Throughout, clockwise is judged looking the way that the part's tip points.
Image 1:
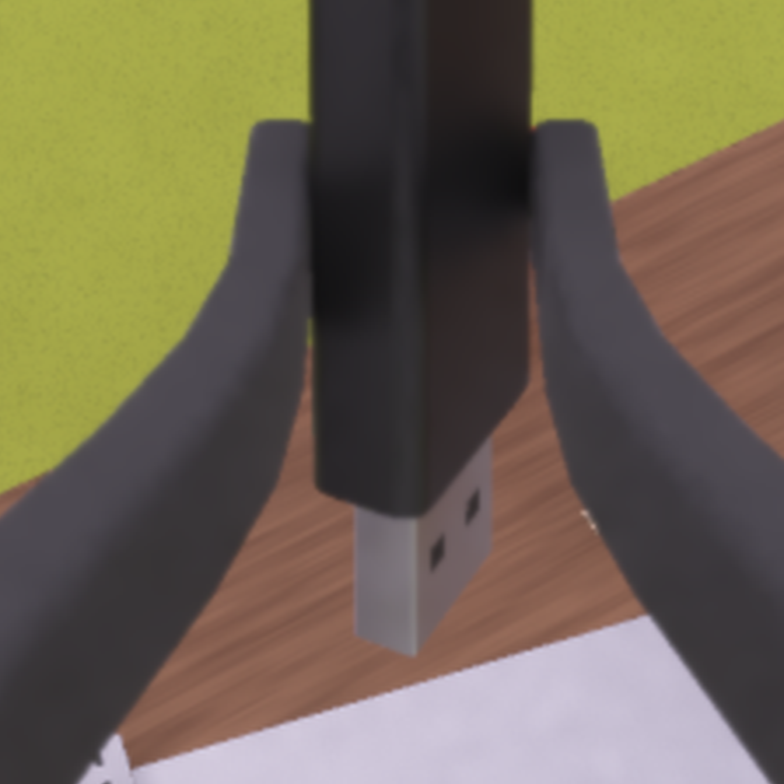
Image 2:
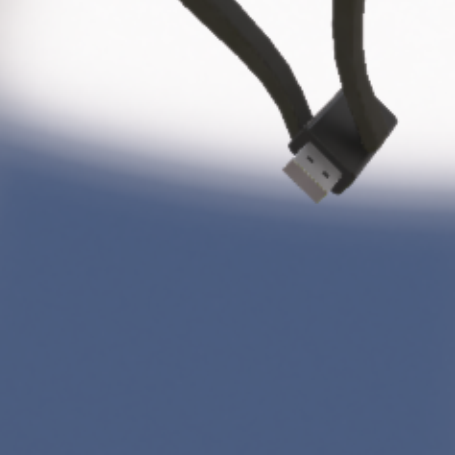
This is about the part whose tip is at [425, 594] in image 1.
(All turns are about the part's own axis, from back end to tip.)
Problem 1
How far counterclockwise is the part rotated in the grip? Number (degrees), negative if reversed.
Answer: -27
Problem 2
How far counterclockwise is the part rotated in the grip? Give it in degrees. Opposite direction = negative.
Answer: -27
